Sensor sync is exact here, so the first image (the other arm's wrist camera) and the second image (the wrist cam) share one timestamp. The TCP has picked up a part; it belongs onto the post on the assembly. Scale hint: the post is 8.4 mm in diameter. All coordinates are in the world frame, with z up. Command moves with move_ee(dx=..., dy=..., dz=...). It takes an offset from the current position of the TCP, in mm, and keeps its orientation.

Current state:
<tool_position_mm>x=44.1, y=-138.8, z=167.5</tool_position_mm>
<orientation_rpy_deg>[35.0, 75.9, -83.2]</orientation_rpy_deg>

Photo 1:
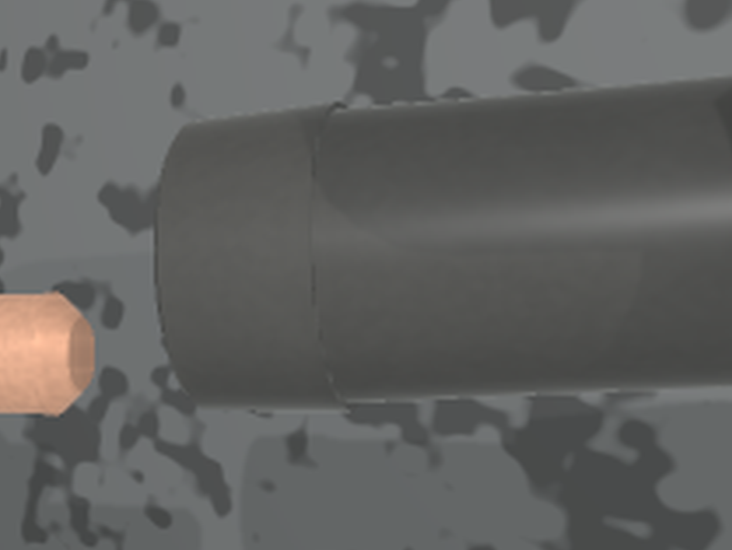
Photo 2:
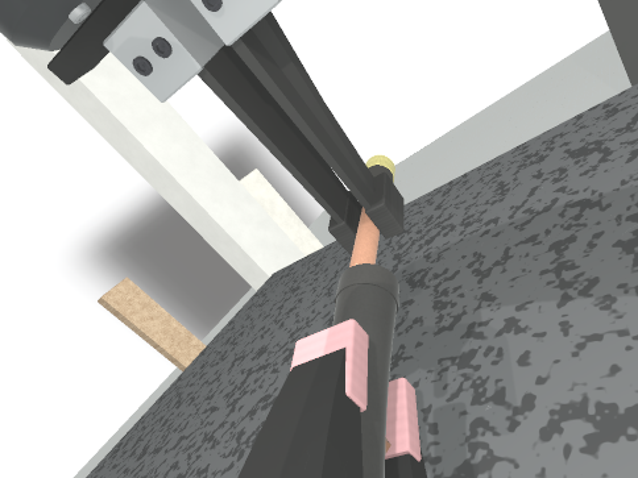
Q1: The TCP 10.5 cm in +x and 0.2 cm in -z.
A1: move_ee(dx=105.0, dy=0.0, dz=-2.0)
